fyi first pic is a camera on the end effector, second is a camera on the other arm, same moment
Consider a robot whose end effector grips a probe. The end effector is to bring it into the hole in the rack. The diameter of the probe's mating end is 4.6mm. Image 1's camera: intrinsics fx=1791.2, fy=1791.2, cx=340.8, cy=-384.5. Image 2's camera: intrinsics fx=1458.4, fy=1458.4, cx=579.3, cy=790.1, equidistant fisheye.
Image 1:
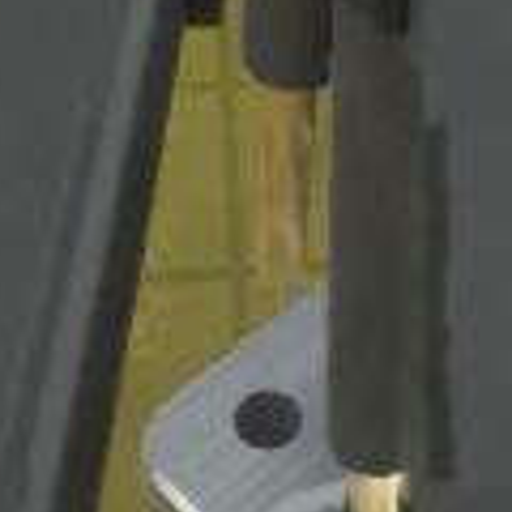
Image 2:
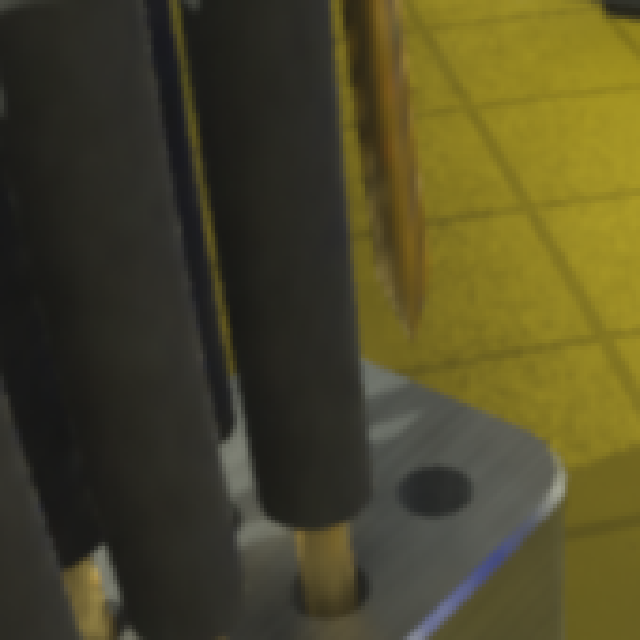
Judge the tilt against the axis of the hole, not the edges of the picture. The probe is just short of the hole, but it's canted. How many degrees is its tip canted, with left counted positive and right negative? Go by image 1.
+3°
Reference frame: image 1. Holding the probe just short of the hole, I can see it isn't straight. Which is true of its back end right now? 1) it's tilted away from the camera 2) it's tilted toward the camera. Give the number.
2
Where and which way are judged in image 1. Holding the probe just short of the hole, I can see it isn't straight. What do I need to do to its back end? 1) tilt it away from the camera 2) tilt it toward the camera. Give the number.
1
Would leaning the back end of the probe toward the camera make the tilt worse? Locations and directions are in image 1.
Yes
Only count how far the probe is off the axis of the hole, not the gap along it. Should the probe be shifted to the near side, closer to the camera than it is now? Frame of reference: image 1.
No
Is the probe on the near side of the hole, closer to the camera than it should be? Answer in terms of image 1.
Yes
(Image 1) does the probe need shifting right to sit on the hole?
no
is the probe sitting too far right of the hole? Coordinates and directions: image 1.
yes
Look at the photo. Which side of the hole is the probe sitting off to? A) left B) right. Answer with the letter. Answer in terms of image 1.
B
